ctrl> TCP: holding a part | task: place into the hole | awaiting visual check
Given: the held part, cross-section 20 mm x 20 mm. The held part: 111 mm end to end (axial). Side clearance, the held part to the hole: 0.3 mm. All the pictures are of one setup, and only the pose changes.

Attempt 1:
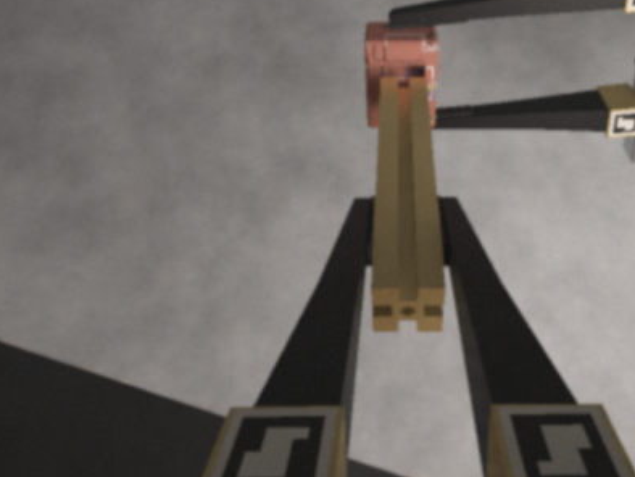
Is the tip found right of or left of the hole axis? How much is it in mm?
0.0 mm
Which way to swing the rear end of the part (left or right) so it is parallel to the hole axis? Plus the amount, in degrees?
0°
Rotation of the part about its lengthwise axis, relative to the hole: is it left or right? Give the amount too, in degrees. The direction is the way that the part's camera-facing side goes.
0°
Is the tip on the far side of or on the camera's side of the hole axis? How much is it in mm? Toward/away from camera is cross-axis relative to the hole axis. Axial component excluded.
0.0 mm
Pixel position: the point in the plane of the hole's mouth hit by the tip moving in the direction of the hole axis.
(403, 84)

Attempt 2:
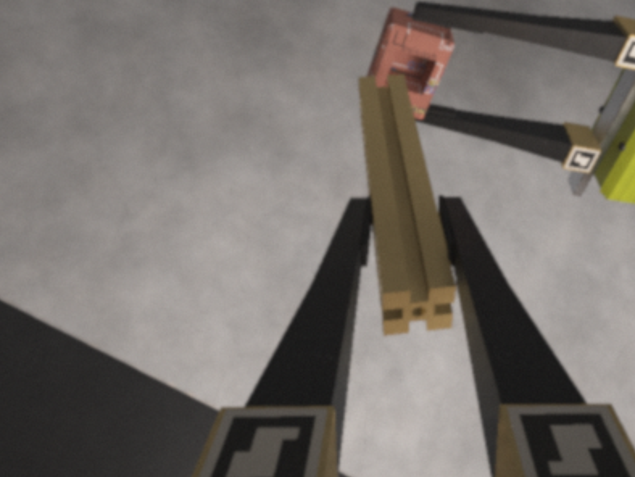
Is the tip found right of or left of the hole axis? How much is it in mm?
13.6 mm left
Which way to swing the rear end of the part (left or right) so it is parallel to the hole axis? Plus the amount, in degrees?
7° left
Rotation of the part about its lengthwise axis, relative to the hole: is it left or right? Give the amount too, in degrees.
18° left
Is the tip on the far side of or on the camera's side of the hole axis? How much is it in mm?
4.4 mm to the camera's side
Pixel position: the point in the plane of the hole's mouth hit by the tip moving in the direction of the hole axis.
(382, 65)

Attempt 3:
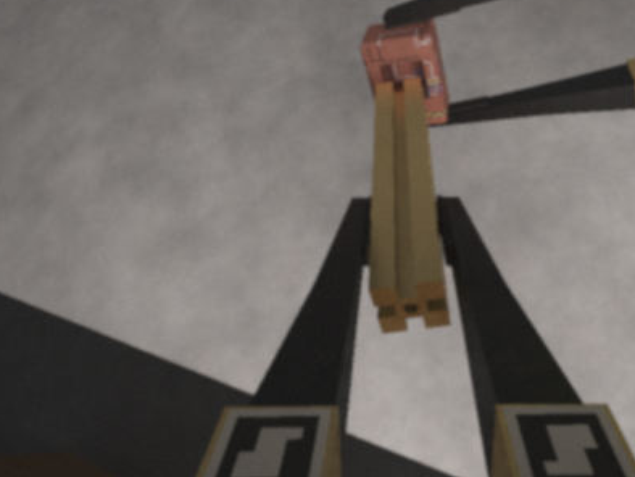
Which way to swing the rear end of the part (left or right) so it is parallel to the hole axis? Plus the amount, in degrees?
9° left
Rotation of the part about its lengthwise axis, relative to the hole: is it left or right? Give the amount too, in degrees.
2° right
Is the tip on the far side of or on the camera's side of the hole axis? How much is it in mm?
2.5 mm to the far side
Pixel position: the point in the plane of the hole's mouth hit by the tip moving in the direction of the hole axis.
(405, 86)

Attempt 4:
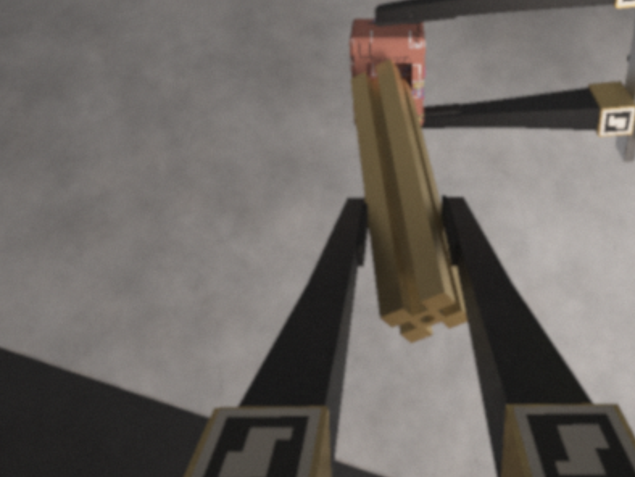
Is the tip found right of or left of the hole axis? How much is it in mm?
3.7 mm left
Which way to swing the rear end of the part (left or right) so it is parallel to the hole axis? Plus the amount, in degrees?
8° left
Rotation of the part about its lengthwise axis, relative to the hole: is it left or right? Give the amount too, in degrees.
28° left
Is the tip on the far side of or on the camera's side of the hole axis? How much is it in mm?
3.6 mm to the camera's side
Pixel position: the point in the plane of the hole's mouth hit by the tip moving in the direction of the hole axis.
(381, 75)

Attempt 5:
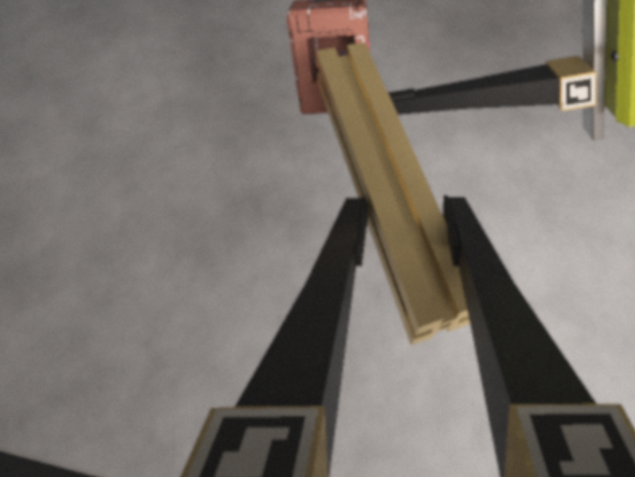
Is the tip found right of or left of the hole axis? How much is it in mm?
3.4 mm right
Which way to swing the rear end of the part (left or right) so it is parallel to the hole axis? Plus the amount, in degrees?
22° left
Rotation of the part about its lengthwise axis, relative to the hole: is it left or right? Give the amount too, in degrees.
2° right
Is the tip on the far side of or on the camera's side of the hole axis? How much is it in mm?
2.2 mm to the camera's side
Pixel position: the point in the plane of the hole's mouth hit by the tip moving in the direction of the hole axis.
(341, 55)

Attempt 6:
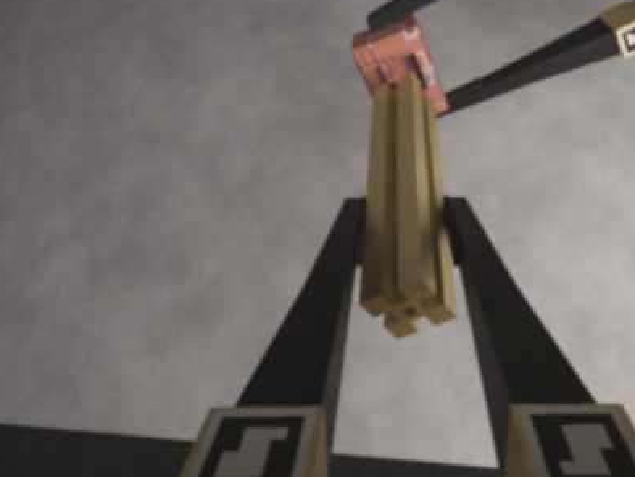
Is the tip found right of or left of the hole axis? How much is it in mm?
0.2 mm left
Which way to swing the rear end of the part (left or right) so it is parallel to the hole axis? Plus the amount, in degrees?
4° right
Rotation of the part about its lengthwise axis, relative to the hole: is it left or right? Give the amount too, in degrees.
11° left
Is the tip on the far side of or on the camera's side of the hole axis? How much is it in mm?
0.0 mm
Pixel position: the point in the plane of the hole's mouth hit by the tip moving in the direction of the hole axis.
(401, 78)

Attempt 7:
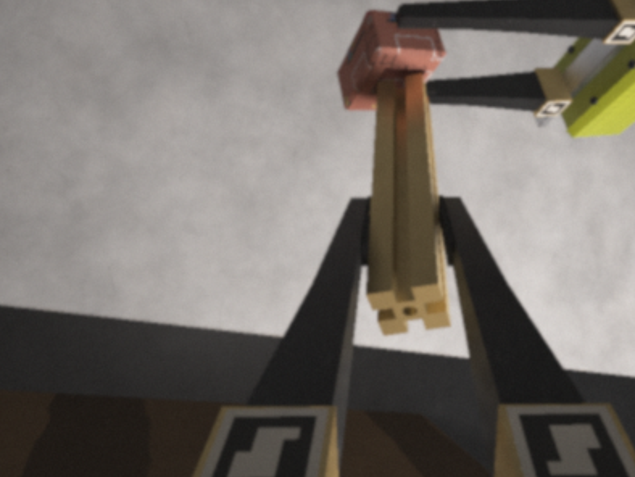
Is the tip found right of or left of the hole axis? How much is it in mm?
1.4 mm right
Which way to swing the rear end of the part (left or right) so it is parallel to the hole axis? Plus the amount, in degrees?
7° right
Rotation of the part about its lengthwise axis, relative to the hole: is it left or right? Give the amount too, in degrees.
33° left
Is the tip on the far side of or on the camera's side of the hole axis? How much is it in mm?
2.9 mm to the far side
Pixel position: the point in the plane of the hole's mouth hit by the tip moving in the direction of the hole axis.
(401, 84)

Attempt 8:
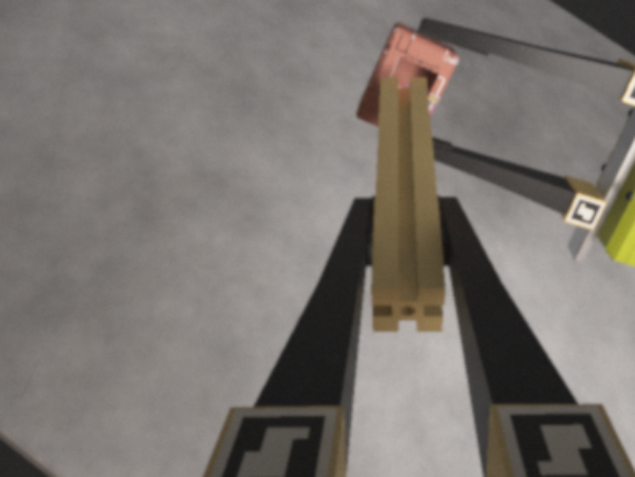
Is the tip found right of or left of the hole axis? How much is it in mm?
3.2 mm left
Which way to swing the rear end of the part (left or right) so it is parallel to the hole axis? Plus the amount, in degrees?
1° left
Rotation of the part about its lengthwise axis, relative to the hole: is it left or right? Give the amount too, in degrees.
24° left
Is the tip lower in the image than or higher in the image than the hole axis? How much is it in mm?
2.3 mm lower
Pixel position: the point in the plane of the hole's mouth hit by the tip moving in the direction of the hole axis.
(403, 89)
